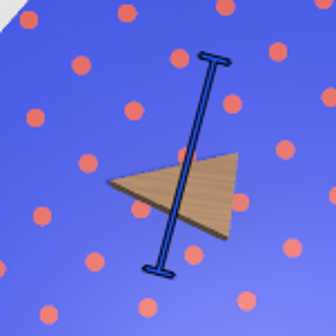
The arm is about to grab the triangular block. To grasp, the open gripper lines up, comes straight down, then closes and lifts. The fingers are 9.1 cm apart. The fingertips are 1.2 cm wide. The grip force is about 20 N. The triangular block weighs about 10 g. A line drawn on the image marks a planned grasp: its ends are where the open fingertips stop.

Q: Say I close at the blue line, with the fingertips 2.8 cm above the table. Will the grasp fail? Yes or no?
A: Yes
